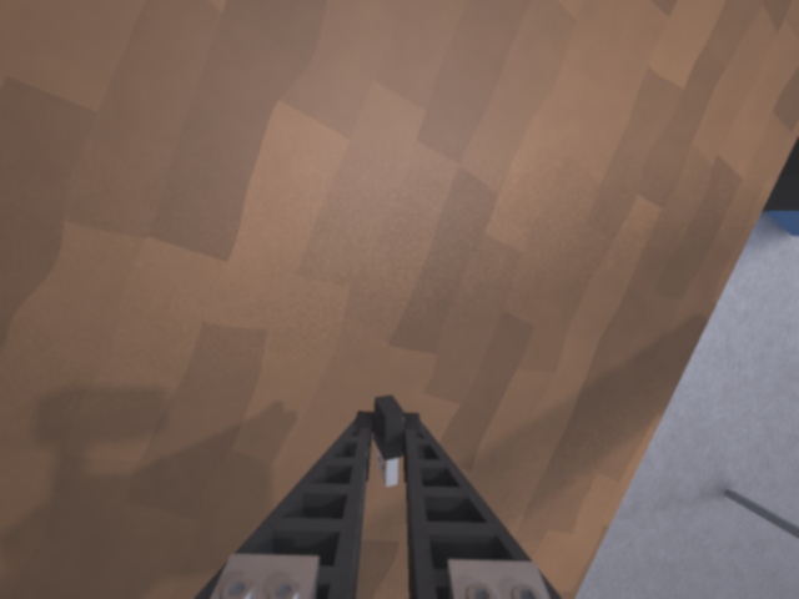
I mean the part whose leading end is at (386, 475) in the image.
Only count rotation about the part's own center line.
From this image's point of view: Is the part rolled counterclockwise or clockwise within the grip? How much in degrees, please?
Counterclockwise, 20°

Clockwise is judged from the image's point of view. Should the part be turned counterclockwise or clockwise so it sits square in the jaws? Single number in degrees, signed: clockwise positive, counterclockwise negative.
20

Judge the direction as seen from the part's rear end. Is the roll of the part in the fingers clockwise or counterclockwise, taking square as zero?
Counterclockwise

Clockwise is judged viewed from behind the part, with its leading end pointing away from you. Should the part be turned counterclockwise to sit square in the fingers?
No
